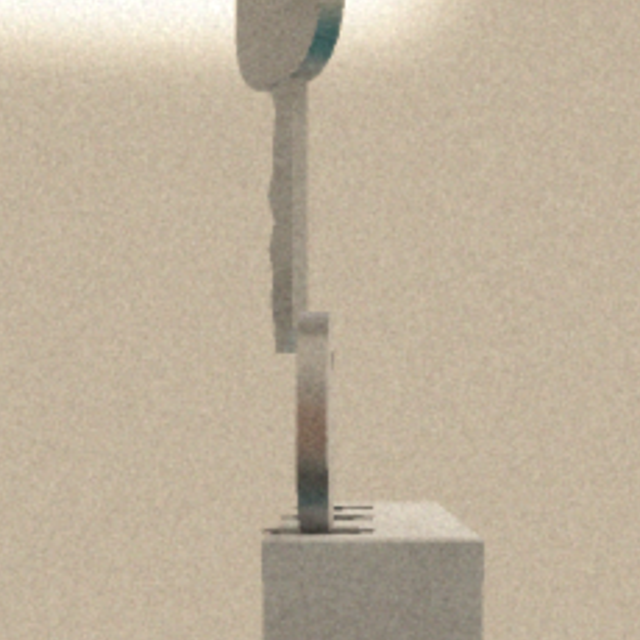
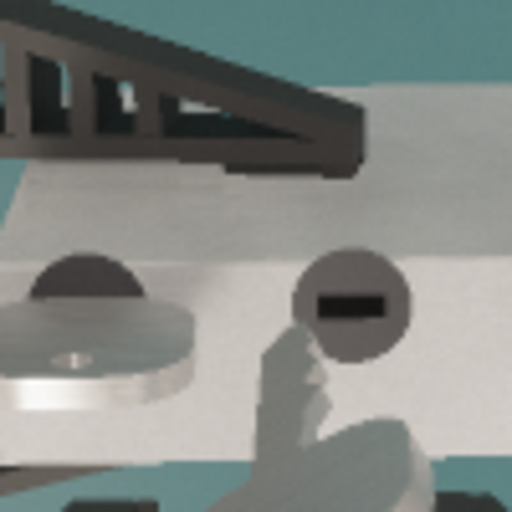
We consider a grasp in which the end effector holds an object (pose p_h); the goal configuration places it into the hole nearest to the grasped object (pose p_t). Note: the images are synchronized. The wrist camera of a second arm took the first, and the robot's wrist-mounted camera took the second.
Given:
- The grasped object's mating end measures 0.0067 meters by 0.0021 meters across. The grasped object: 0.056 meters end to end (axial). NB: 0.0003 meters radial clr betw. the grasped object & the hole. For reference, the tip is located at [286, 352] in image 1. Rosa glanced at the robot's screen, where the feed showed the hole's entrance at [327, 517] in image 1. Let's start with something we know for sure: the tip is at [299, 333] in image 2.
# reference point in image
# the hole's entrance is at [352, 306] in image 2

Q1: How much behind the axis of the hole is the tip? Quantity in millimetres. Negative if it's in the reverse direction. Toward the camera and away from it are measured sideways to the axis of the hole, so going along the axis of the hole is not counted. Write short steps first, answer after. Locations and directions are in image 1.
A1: Image 1: tip at [286, 352], hole at [327, 517]
Image 2: tip at [299, 333], hole at [352, 306]
Let g be the gap along the axis, d the offset away from image 1's camera, and s the offset to the right in image 1
s ≈ -5.1 mm
In image 1 it looks 20.8 mm out along the axis: 1.0 g + 0.05 d = 20.8
In image 2 it looks -5.3 mm across the axis (right is positive): 1.0 d - 0.05 s = -5.3
Solving: g = 21.1 mm, d = -5.6 mm
=> -5.6

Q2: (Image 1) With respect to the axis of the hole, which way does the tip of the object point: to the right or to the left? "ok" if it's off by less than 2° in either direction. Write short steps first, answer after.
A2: Tip at [286, 352]
30 mm back along its center line: [287, 106]
If it were straight, that would be at [285, 108]
The difference has a component of 1.9 px to the right
At about 8.1 px/mm, that's 1.9 / 8.1 = 0.2 mm
Its tail end leans asin(0.2 / 30) = 0° that way
=> ok

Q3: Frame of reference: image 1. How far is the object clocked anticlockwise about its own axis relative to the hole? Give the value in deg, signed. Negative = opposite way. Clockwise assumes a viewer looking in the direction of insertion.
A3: 31

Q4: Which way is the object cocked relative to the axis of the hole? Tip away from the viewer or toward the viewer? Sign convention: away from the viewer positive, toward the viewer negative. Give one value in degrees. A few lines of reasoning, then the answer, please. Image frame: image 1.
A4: If it were straight, the object would be seen about 95° from end-on
It's seen about 93° from end-on
Its tail end leans 95 - 93 = 2° toward the viewer, so its tip points away from the viewer
=> 2

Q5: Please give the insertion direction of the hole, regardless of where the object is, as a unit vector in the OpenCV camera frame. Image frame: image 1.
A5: [0.00, 1.00, 0.09]

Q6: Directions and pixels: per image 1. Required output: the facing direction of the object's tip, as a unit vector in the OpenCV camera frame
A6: [-0.01, 0.99, 0.12]

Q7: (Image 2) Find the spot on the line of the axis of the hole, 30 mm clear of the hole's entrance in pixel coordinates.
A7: [364, 415]

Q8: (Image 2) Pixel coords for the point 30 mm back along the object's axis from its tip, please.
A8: [292, 463]

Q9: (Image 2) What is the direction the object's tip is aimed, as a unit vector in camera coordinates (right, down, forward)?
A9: [0.03, -0.30, 0.95]

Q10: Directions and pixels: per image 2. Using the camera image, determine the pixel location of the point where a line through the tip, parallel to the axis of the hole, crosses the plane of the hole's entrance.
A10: [295, 263]

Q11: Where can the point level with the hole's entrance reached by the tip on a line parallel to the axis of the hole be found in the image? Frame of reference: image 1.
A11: [287, 519]
